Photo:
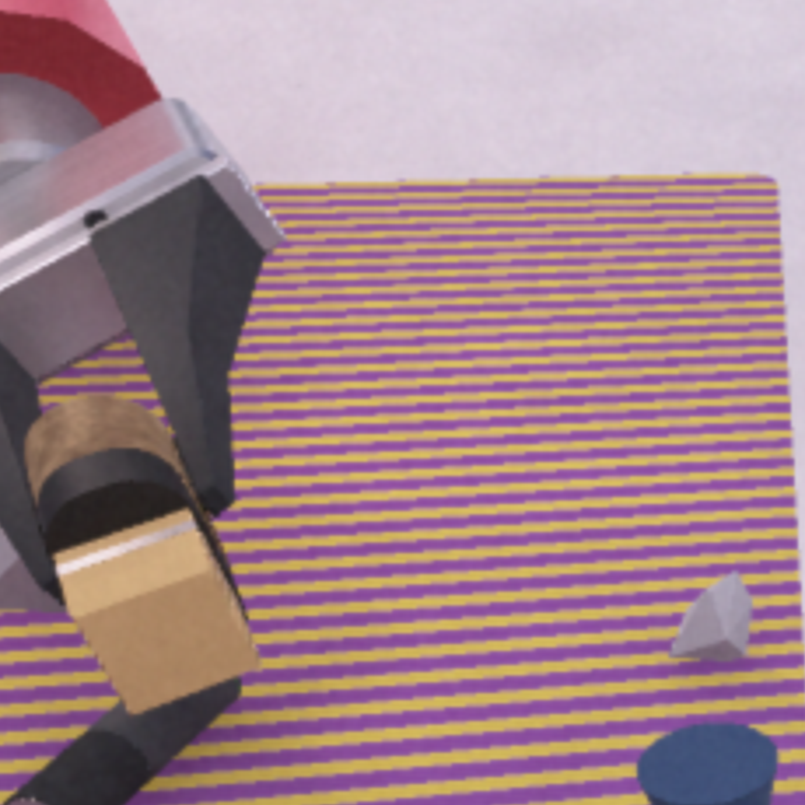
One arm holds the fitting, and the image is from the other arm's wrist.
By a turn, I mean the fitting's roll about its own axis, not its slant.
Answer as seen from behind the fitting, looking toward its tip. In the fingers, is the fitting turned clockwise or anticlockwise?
anticlockwise
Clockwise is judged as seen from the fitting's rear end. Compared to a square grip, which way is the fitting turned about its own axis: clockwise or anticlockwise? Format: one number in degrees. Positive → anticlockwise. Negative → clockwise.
13
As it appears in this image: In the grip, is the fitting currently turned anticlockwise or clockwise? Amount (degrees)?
clockwise, 13°
